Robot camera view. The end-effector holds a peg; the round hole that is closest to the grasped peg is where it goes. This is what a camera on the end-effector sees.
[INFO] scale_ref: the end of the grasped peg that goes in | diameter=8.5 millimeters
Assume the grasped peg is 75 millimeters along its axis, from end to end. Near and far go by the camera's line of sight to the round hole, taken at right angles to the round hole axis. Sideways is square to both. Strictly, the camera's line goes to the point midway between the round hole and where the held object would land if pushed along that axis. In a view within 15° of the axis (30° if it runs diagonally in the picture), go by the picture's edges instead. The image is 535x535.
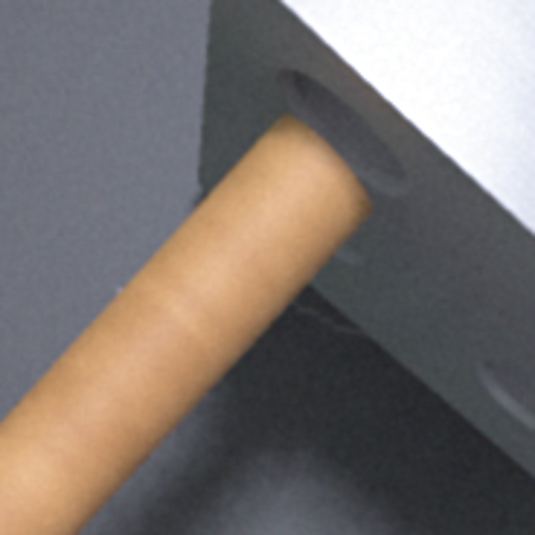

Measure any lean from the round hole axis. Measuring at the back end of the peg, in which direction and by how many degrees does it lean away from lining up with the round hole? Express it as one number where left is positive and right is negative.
+5°
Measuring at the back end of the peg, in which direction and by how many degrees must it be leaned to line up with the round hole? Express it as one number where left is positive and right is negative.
-5°
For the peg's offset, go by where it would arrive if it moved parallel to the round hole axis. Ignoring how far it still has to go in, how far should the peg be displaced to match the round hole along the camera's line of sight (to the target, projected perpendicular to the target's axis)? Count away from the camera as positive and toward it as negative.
-1.3 mm
